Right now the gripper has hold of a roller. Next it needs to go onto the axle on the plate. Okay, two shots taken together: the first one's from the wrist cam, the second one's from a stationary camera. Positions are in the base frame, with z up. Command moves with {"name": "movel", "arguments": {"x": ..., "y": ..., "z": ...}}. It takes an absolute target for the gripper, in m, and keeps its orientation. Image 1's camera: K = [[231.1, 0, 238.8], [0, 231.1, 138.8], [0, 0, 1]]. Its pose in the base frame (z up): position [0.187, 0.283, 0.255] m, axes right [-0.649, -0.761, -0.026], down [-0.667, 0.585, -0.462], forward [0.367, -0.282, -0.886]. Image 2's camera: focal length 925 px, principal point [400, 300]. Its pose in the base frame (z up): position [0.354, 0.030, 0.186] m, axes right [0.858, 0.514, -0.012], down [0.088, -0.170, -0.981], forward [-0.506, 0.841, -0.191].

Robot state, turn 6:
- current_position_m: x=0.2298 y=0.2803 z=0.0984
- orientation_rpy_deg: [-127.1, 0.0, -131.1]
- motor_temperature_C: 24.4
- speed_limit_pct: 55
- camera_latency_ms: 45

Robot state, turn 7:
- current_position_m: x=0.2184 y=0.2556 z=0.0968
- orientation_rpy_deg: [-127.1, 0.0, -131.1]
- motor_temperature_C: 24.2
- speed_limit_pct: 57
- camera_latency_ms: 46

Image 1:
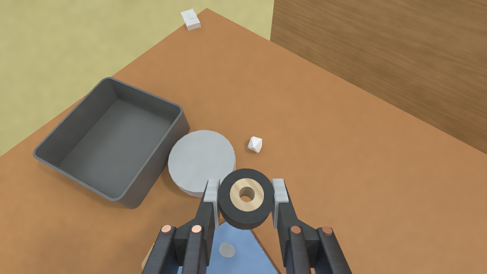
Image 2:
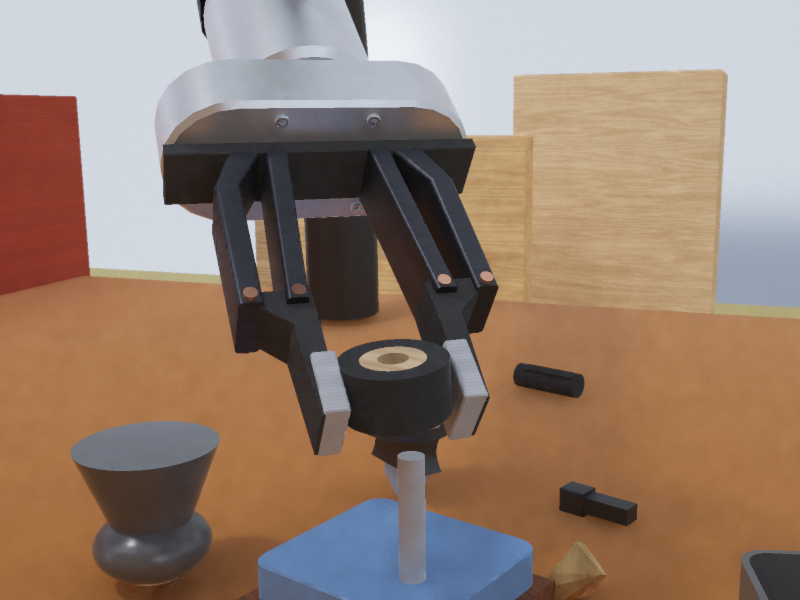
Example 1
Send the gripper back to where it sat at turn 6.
{"name": "movel", "arguments": {"x": 0.2298, "y": 0.2803, "z": 0.0984}}
